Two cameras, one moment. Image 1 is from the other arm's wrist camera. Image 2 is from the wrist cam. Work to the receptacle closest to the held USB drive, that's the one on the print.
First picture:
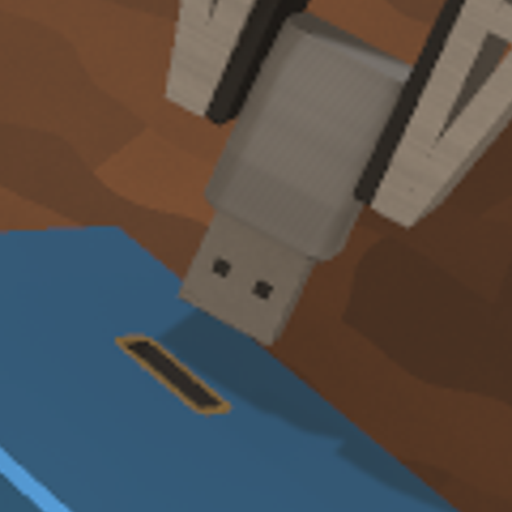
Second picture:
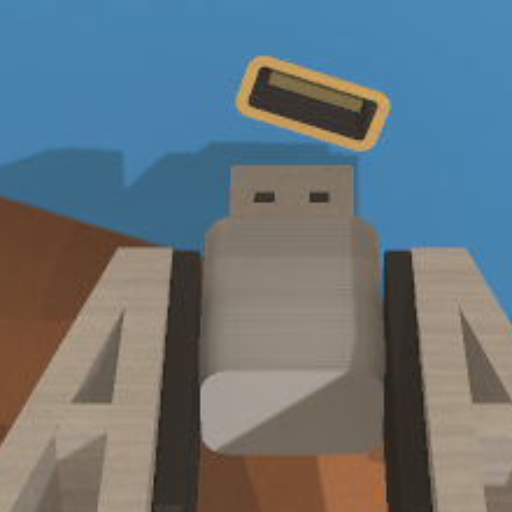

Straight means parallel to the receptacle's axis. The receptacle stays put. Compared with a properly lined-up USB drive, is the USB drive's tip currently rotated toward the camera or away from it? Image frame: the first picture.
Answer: The tip is rotated 2° toward the camera.

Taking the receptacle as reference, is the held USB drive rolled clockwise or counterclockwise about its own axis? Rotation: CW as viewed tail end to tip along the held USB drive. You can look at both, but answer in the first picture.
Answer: counterclockwise

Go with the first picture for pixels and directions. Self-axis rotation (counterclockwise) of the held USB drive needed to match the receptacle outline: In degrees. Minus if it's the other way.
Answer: -18

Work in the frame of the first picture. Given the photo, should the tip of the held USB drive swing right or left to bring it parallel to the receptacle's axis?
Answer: left

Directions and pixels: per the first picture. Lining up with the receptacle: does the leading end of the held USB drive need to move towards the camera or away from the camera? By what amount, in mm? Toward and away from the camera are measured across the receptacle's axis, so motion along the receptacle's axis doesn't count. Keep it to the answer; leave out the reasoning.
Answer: towards, 4 mm
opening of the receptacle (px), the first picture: (173, 374)
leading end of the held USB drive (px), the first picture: (227, 318)
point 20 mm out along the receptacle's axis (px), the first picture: (254, 228)
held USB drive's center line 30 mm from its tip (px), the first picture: (338, 83)
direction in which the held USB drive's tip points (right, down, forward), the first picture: [-0.41, 0.84, 0.36]
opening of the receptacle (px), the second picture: (312, 103)
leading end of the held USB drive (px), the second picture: (291, 183)
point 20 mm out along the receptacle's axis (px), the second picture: (298, 215)
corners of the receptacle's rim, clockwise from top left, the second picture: (260, 64), (379, 102), (363, 142), (246, 105)
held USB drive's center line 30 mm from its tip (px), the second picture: (291, 379)
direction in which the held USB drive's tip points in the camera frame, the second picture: [0.00, -0.60, 0.80]
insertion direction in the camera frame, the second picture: [0.07, -0.58, 0.81]
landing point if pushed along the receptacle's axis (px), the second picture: (297, 142)
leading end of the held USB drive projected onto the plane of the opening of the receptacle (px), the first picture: (197, 371)
